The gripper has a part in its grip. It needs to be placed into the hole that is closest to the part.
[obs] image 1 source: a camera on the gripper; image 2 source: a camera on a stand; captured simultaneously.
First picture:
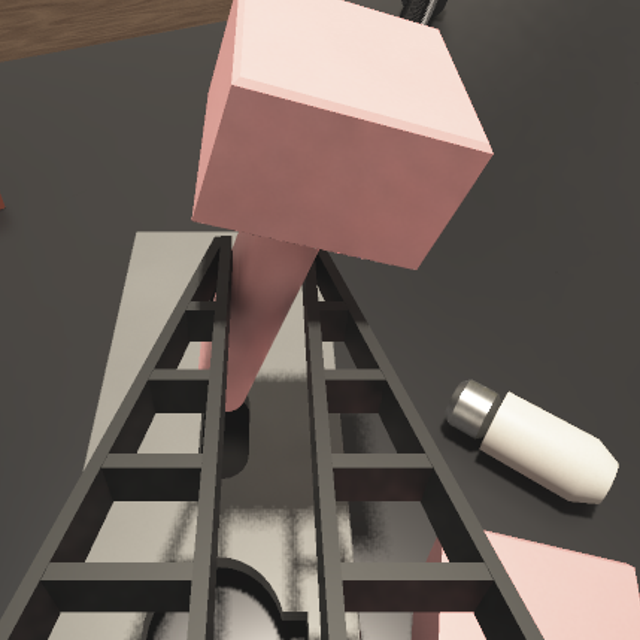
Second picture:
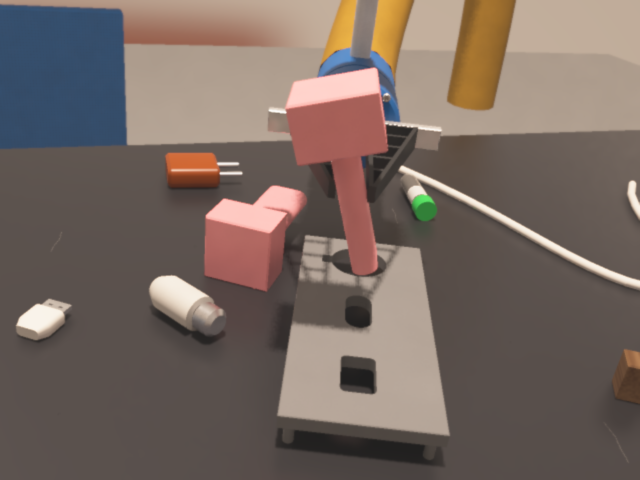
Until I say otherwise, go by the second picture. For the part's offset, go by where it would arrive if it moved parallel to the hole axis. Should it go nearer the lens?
No
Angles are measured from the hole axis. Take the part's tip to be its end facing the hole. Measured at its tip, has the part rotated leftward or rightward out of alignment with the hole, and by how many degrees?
Rightward, 16.6°
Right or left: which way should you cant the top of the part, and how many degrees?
Right, 16.6 degrees
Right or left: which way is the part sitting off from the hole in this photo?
left
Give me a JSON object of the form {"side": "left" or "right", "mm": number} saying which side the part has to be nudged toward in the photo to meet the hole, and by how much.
{"side": "right", "mm": 0.9}
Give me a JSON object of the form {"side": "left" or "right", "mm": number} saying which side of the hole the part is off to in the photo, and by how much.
{"side": "left", "mm": 0.9}
